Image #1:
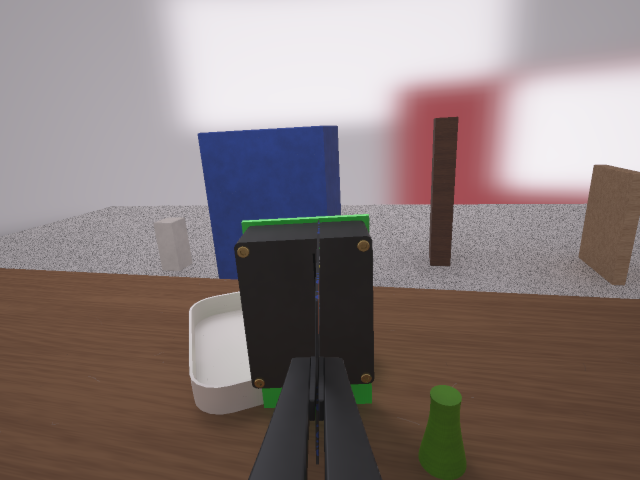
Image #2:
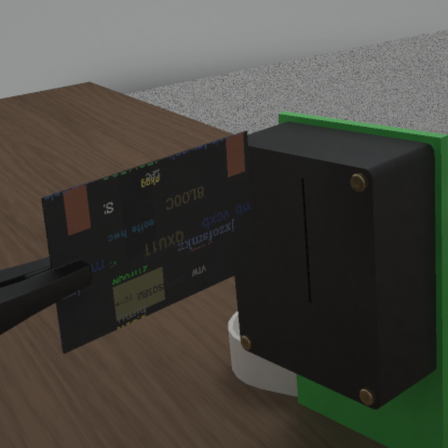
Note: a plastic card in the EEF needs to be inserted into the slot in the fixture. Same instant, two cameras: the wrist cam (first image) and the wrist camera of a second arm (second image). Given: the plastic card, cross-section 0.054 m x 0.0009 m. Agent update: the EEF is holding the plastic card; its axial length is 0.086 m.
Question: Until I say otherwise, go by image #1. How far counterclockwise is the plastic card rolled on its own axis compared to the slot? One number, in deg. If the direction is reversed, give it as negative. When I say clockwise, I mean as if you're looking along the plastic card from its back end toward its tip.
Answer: -3

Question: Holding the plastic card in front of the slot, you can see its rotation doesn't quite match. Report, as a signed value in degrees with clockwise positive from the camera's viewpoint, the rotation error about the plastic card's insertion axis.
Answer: +3 degrees

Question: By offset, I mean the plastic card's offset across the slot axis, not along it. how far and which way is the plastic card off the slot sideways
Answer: 1.0 mm right

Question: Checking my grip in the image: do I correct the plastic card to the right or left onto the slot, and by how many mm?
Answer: Left, 1.0 mm

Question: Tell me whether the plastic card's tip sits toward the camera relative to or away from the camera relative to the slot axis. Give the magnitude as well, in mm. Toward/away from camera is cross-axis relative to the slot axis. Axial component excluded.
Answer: Toward, 28.2 mm

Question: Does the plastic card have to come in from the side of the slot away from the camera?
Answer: No

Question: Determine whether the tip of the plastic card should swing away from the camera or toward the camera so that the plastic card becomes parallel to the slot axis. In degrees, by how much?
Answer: 0°

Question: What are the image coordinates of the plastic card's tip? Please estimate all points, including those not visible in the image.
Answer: [318, 272]

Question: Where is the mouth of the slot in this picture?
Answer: [316, 296]

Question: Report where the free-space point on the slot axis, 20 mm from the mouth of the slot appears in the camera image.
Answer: [316, 311]

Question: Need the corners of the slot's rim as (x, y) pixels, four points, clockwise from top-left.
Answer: [312, 255], [314, 255], [319, 333], [317, 333]

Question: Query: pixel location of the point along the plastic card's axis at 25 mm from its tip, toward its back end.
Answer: [318, 294]

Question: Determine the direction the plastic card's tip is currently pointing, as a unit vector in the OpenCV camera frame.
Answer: [0.00, -0.30, 0.95]

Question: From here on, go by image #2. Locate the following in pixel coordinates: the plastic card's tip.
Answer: [250, 200]

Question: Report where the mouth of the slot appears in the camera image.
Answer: [306, 241]

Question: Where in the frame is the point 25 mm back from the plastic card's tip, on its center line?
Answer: [199, 220]

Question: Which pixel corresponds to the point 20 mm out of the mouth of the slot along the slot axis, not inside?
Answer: [271, 257]

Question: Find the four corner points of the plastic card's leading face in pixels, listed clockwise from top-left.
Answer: [246, 134], [248, 134], [253, 263], [251, 262]

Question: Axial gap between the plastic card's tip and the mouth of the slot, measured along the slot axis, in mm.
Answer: 32.0 mm

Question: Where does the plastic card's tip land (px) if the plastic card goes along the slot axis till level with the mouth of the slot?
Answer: [308, 177]

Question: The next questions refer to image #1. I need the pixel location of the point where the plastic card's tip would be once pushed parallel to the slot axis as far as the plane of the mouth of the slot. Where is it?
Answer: [319, 252]
